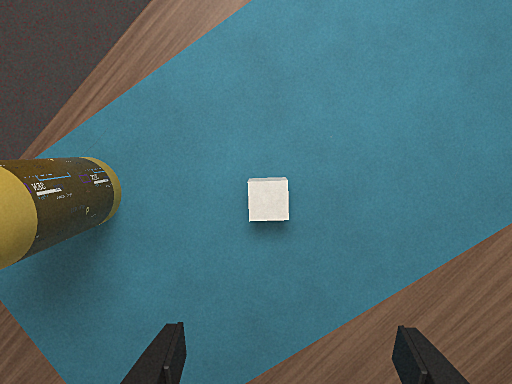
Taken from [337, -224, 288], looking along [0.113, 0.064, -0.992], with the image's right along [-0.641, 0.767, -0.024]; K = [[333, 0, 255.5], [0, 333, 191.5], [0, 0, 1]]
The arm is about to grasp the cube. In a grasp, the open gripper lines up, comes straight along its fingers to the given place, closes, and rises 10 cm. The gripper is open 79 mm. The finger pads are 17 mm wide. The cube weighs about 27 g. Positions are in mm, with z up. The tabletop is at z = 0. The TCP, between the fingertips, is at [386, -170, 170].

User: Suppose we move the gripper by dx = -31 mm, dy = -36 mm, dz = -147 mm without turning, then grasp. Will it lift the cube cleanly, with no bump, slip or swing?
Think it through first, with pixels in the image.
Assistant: Open fingertips: [217, 180] and [316, 180]
Their height above the table: 23 mm
Way in: clear.
The fingers overlap it by 11 mm from their tips.
Width at the pads: 31 mm
Once gripped, the pads press on it head-on.
Weight: about 27 g
Center of mass: [268, 198]
The pads can hold that.
Answer: Yes.

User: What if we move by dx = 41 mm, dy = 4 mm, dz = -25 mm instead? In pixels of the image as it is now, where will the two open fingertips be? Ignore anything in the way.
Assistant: [149, 375] and [318, 378]

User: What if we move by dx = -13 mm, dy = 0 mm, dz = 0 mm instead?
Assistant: [206, 313] and [418, 316]
